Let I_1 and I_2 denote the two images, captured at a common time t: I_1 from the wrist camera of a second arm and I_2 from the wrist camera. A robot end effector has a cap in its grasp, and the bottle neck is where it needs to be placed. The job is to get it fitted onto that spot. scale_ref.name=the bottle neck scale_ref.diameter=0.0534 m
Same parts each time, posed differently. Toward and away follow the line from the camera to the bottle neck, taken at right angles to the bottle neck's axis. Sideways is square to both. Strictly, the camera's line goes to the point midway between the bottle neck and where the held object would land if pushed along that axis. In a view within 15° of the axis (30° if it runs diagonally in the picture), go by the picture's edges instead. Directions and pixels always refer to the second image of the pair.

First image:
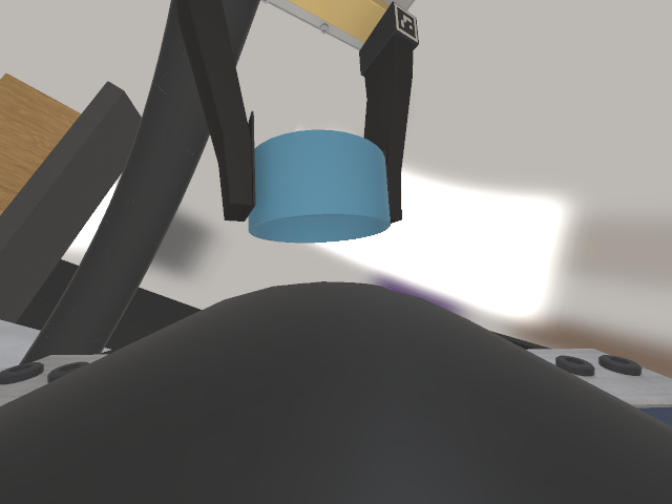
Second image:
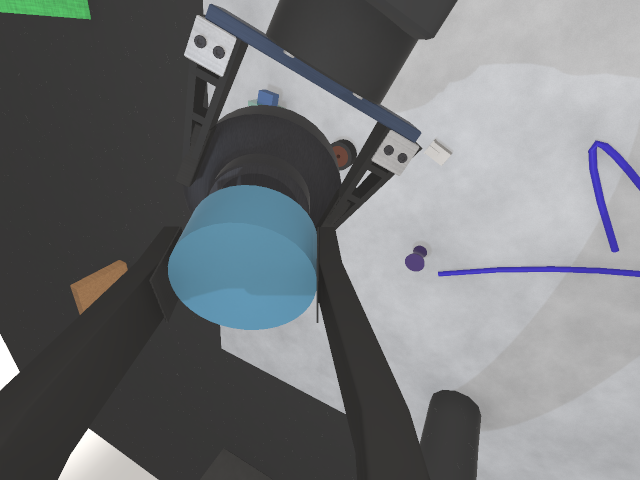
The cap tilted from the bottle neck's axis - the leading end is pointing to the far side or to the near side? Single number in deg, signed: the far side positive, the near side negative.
-6
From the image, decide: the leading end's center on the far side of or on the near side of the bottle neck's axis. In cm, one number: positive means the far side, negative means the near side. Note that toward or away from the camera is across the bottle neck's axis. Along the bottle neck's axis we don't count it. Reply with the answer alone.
0.1
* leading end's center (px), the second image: (254, 241)
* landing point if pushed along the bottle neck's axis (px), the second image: (261, 217)
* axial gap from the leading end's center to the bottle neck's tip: 2.4 cm

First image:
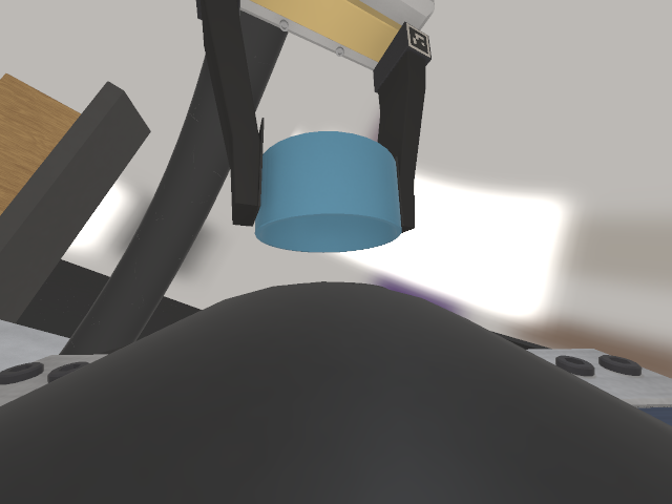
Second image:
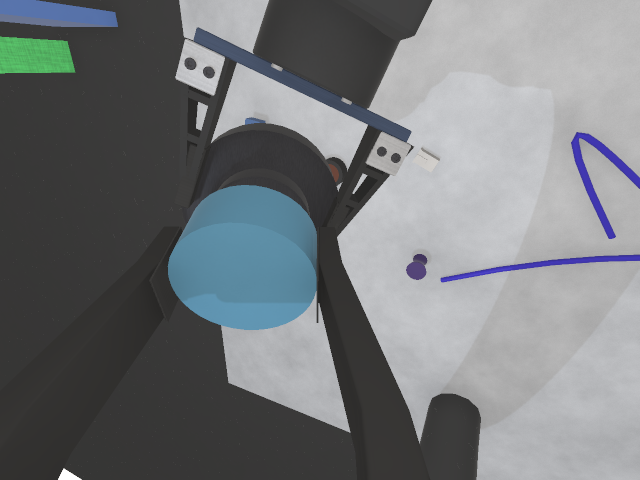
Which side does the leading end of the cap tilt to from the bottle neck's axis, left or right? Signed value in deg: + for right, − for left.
1
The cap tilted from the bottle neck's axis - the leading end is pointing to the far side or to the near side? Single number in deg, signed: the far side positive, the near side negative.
-12
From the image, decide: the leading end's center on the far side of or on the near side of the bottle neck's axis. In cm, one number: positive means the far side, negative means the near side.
-0.3
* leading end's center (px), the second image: (254, 241)
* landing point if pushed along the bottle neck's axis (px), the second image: (258, 222)
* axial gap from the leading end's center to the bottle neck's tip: 2.1 cm

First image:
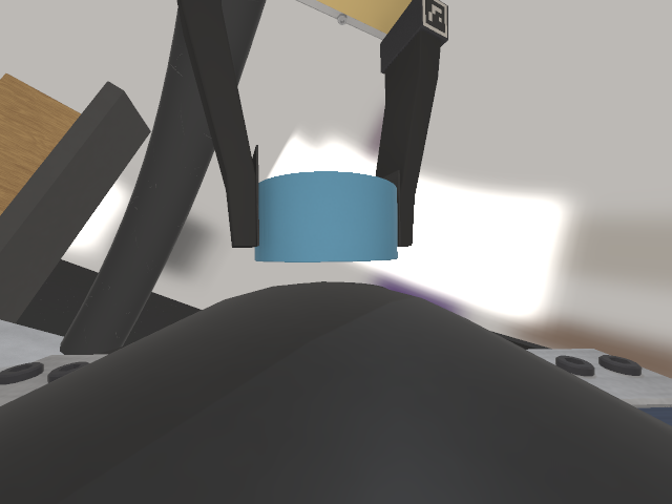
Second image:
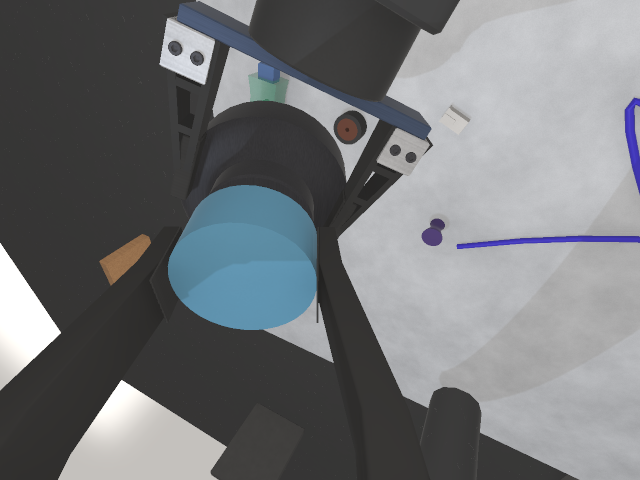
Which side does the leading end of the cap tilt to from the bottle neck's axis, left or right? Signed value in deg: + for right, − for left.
0
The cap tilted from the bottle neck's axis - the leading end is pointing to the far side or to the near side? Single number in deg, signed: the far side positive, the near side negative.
0
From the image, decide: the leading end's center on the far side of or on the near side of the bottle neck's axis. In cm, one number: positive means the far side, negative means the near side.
0.0
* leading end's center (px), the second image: (254, 241)
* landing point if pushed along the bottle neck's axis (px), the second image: (258, 225)
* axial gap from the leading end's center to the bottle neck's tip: 1.3 cm

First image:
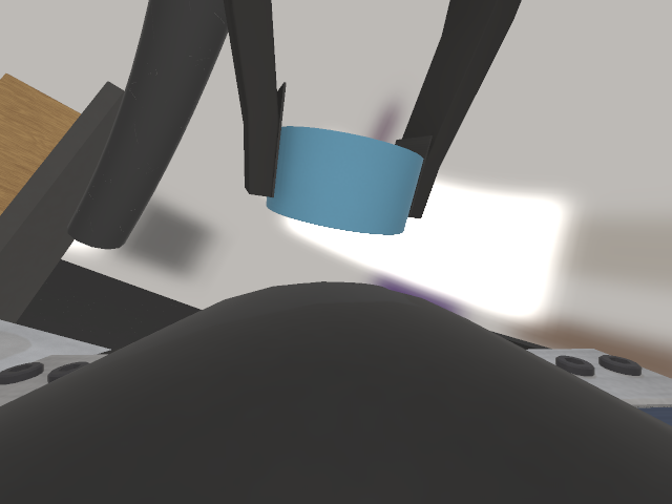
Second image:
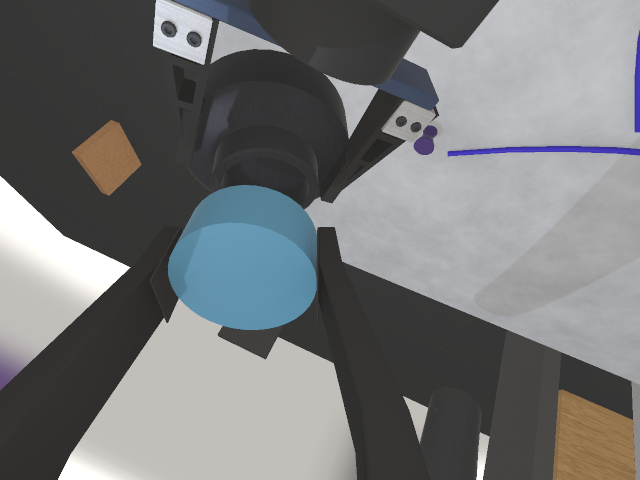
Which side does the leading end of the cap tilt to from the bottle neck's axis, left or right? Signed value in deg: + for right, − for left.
6
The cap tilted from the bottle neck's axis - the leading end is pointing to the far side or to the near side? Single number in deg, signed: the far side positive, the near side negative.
19
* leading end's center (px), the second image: (254, 241)
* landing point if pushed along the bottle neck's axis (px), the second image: (257, 189)
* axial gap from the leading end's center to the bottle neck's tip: 3.1 cm

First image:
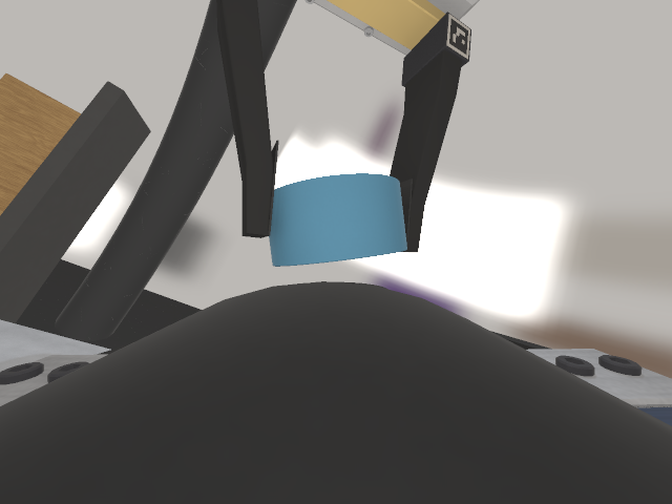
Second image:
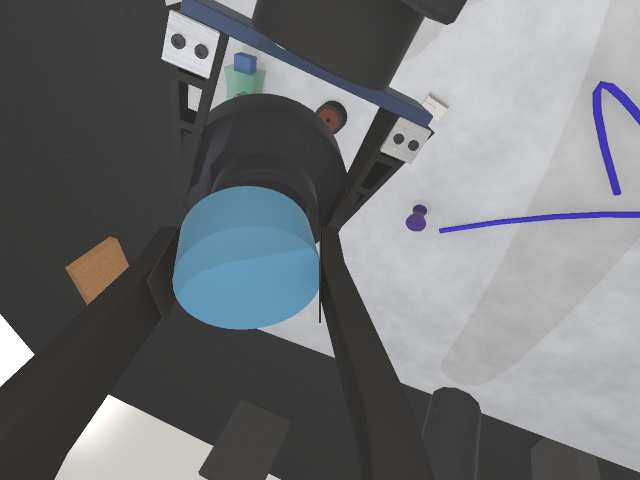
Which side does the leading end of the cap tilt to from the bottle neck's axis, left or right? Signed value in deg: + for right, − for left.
-6
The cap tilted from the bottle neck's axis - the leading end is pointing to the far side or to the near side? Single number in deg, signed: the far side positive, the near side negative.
0
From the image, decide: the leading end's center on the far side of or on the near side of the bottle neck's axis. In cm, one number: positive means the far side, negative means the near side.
0.3
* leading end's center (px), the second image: (248, 240)
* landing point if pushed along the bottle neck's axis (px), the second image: (250, 223)
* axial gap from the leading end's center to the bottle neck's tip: 1.4 cm

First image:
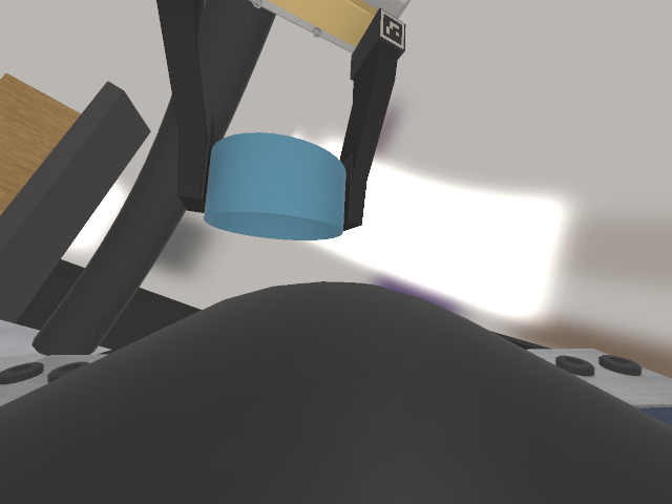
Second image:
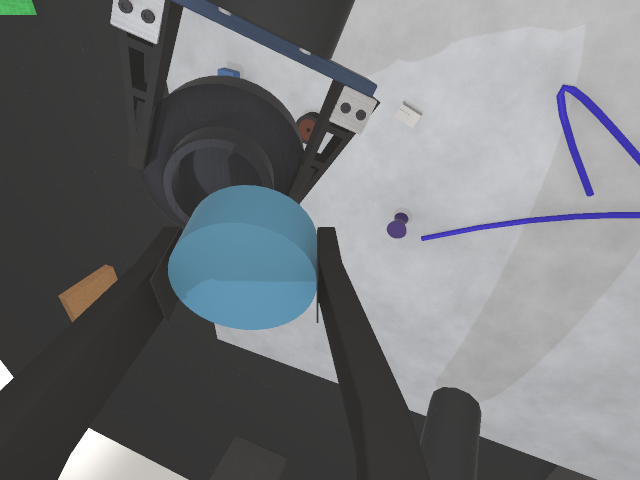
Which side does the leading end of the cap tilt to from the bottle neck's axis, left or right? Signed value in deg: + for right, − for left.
4
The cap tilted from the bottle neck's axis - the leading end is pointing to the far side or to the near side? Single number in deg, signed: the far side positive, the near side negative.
-5
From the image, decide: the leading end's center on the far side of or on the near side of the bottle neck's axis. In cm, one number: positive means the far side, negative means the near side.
0.8
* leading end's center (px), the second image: (254, 241)
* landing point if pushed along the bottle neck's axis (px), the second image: (257, 213)
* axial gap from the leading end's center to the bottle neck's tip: 2.6 cm
